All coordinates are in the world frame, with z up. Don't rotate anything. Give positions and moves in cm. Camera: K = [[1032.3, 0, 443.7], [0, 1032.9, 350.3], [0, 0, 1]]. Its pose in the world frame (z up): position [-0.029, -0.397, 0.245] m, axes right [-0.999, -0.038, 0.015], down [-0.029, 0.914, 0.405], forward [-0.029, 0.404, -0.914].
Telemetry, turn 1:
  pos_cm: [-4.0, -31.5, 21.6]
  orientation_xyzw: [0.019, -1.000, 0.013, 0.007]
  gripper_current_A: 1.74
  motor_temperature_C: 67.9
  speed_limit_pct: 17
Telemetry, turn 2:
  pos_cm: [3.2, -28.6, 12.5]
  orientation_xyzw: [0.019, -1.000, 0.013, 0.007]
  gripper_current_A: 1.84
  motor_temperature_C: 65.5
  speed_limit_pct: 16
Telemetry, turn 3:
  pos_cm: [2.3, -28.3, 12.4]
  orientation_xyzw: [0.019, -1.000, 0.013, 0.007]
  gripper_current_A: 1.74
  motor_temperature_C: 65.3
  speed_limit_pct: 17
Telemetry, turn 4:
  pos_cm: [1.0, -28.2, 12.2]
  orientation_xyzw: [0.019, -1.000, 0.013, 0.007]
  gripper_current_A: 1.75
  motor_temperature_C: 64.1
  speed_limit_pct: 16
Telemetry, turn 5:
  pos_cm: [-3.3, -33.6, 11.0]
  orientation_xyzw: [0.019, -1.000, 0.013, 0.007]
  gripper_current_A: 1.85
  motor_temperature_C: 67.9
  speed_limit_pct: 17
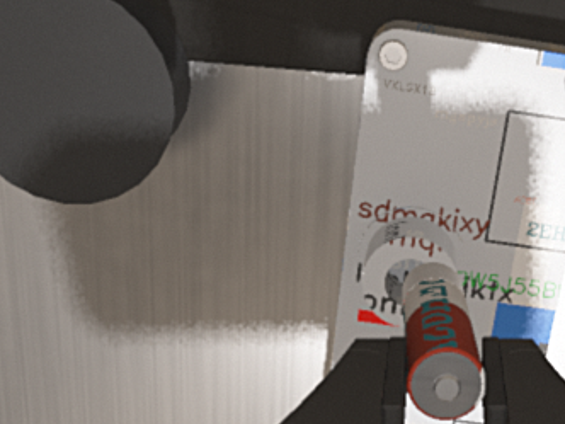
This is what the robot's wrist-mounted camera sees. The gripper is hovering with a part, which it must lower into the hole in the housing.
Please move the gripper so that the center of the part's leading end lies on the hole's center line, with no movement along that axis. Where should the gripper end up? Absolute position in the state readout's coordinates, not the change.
[-2.9, -32.1, 11.0]
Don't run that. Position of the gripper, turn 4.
[1.0, -28.2, 12.2]
